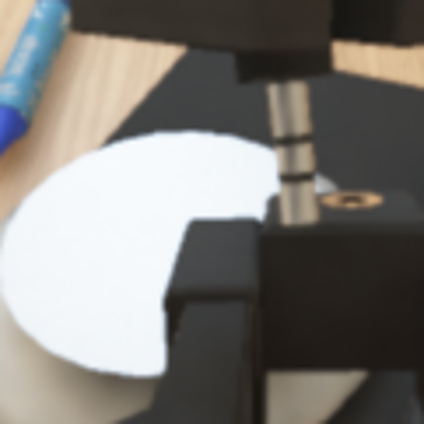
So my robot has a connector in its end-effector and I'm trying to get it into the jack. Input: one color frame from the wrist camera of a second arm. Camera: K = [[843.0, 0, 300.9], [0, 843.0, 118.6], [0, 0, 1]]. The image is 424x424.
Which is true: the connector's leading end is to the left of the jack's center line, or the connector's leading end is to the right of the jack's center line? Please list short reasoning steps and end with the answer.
Leading end at (301, 226), jack at (351, 200)
Gap along the axis ≈ 2.0 mm
Pushed straight in, it lands at (301, 247)
Its miss has a component of 49.8 px to the left
Scale that way ≈ 9.34 px/mm
Offset = 49.8 / 9.34 = 5.3 mm
=> left
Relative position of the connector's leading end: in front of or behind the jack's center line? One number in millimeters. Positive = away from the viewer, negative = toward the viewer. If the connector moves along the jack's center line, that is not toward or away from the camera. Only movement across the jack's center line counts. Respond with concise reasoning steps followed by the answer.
Leading end at (301, 226), jack at (351, 200)
Gap along the axis ≈ 2.0 mm
Pushed straight in, it lands at (301, 247)
Its miss has a component of 46.3 px toward the viewer
Scale that way ≈ 2.06 px/mm
Offset = 46.3 / 2.06 = 22.5 mm
=> -22.5
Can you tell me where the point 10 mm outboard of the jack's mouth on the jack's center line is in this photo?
(350, 117)
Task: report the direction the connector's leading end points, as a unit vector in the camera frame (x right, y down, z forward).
[0.10, 0.99, 0.01]
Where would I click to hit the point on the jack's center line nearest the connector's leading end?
(351, 183)
